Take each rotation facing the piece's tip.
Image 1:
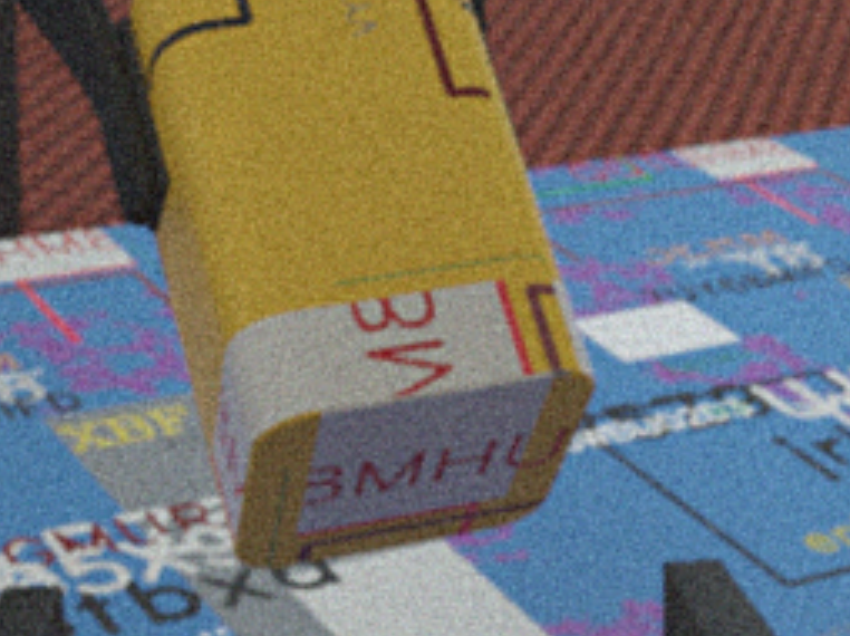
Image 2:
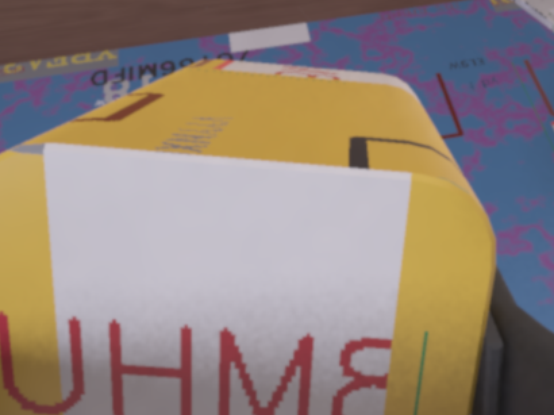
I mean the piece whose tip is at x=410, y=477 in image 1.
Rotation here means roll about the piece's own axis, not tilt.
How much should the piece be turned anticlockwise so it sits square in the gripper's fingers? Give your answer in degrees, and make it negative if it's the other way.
-6.2
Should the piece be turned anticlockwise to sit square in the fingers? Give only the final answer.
no
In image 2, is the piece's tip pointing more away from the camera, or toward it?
away
